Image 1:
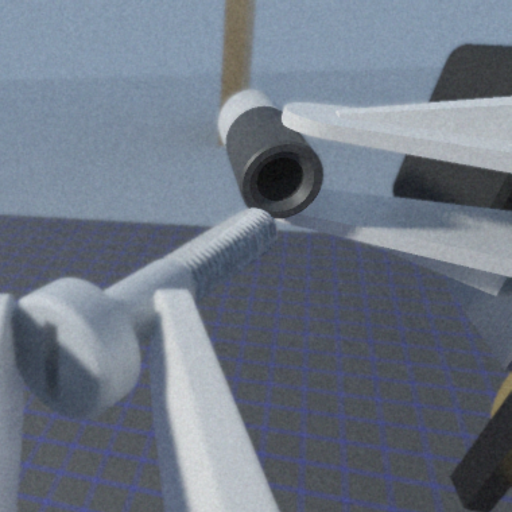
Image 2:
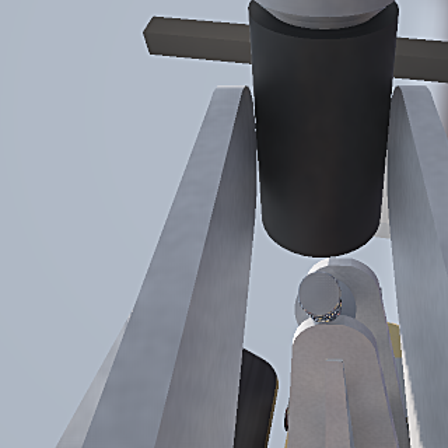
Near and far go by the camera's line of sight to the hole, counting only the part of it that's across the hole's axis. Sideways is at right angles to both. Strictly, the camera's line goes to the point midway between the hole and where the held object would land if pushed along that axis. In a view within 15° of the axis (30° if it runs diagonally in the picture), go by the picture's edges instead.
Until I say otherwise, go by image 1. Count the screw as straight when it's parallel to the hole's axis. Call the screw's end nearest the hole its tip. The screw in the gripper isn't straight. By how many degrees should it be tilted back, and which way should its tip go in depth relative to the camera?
20°, tip toward the camera

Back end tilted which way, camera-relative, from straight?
Toward the camera.

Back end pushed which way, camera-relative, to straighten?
Away from the camera.

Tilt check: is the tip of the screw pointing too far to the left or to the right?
right

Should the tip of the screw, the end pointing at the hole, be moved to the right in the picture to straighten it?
No

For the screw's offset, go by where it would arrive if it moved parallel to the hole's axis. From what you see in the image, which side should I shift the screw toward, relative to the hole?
The right

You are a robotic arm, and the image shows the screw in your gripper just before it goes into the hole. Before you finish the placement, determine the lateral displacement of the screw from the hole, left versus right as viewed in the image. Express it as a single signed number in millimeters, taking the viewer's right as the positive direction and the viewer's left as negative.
-5.4 mm

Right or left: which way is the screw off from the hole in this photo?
It's off to the left.

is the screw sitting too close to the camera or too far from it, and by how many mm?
too close to the camera, 4.2 mm

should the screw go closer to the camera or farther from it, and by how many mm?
farther from the camera, 4.2 mm
